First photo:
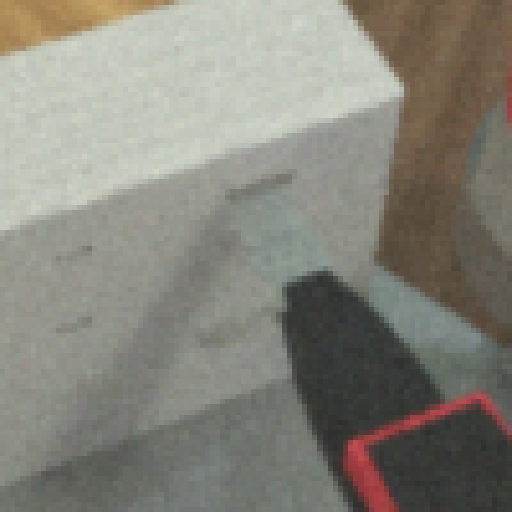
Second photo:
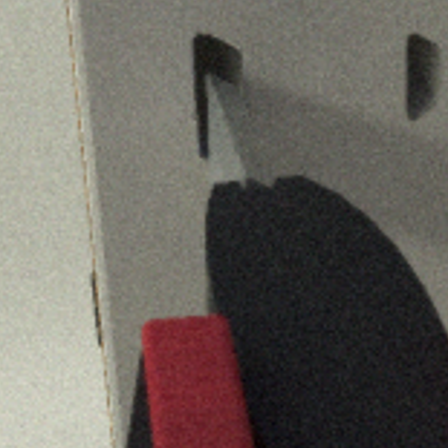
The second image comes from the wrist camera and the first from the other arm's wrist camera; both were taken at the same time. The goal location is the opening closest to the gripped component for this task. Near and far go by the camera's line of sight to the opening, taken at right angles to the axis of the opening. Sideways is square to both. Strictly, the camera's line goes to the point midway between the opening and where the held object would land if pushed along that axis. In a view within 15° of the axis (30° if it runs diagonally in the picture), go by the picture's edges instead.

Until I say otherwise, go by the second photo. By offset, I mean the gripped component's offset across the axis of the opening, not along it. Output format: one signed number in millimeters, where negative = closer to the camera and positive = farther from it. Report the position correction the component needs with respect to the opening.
-2
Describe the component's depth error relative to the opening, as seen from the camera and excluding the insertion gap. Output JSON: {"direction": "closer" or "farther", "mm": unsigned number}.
{"direction": "farther", "mm": 2}
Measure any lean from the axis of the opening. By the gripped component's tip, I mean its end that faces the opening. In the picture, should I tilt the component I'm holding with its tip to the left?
No
